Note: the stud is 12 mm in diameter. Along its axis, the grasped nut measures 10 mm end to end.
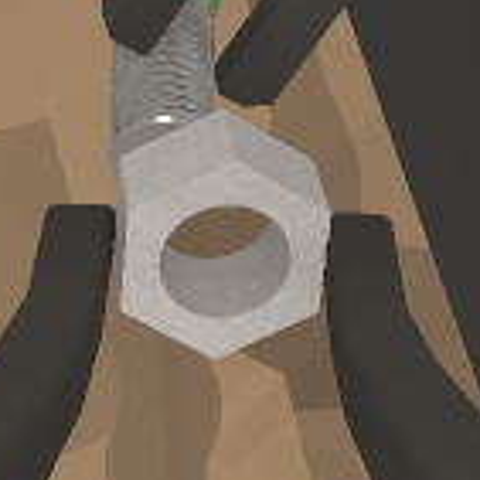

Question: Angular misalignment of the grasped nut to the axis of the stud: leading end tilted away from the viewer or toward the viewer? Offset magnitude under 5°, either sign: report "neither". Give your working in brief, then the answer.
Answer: Leading end at [212, 205]
10 mm back along its center line: [224, 261]
If it were straight, that would be at [215, 272]
The difference has a component of 9.6 px toward the viewer
At about 8.13 px/mm, that's 9.6 / 8.13 = 1.2 mm
Its rear end leans asin(1.2 / 10) = 7° that way, so its leading end points away from the viewer
=> away
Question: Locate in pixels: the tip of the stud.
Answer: [165, 164]
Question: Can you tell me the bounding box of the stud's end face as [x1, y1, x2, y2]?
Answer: [110, 119, 221, 208]
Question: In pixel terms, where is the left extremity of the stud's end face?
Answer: [109, 166]
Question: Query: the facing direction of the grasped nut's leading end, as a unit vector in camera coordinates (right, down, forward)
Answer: [-0.10, -0.38, 0.92]
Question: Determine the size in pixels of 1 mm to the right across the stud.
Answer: 9.7
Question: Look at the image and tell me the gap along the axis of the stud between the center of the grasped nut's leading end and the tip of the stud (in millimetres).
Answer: 6.7 mm
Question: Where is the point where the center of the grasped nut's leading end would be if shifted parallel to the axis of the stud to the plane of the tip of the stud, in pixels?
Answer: [209, 163]
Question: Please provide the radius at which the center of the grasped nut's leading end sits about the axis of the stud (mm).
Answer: 4.5 mm
